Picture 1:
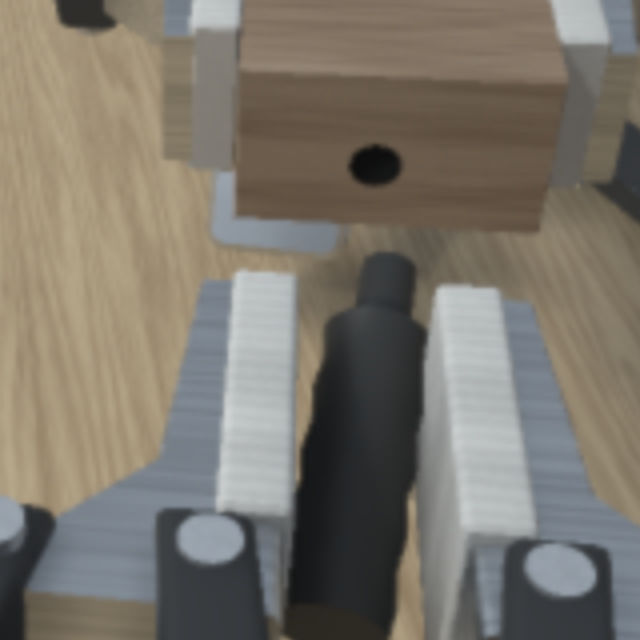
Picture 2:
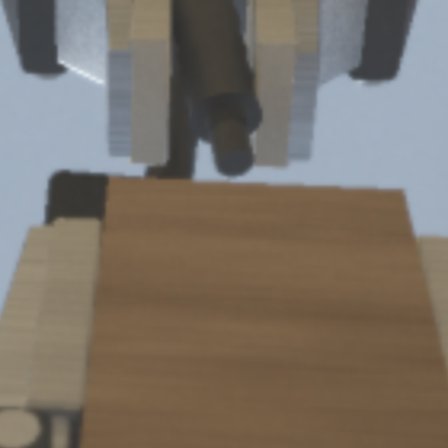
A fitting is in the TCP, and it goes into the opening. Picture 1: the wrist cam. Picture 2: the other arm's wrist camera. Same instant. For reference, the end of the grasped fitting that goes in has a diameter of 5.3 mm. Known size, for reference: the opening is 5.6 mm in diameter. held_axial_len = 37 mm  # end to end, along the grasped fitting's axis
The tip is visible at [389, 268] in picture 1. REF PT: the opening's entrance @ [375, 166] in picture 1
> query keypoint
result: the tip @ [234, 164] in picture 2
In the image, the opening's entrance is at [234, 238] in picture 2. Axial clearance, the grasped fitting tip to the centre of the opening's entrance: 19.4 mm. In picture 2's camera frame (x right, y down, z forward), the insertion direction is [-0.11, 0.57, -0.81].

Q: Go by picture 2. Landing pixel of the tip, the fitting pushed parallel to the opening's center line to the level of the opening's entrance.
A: [238, 255]

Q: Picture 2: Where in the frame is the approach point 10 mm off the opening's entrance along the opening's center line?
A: [233, 189]

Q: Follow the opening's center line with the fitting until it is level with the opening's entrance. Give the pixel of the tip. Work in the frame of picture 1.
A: [383, 147]

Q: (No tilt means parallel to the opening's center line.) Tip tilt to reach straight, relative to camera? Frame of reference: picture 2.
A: 13° toward the camera.

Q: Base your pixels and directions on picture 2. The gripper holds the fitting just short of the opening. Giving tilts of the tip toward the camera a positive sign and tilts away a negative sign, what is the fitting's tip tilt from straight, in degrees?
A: -13°

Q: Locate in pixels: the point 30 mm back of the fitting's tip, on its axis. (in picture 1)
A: [343, 553]

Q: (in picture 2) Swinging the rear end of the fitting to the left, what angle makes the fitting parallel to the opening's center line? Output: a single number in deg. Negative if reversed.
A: -7

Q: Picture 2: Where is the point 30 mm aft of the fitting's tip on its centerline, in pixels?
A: [205, 17]

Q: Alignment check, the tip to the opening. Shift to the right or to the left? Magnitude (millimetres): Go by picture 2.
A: 0 mm

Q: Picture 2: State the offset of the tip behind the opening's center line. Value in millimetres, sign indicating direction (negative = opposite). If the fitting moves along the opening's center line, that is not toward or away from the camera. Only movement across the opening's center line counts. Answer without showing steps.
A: 3

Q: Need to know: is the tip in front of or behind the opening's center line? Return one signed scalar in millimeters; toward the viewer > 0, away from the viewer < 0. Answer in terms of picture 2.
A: -3

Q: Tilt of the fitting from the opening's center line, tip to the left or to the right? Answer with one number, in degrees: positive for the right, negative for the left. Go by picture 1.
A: 9

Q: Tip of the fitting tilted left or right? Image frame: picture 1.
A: Right

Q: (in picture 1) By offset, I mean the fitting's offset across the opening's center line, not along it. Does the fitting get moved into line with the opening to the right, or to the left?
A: left

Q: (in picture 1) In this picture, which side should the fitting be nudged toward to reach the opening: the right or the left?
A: It should be nudged toward the left.
